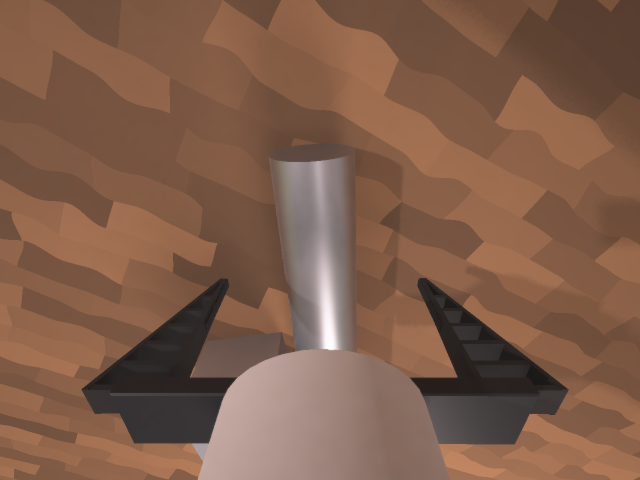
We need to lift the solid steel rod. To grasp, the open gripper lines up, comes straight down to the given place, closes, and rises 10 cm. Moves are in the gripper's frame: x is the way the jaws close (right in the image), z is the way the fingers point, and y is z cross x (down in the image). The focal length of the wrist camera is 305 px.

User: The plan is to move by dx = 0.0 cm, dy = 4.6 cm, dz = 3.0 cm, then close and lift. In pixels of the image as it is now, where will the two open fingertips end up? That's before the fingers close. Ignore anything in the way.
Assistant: (250, 313) and (394, 313)

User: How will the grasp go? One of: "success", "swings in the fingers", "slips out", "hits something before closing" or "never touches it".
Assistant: swings in the fingers

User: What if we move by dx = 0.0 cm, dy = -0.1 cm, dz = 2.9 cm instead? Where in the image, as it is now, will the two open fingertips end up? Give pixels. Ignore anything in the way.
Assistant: (241, 252) and (404, 251)

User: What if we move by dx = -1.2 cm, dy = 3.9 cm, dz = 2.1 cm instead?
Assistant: (228, 314) and (380, 314)
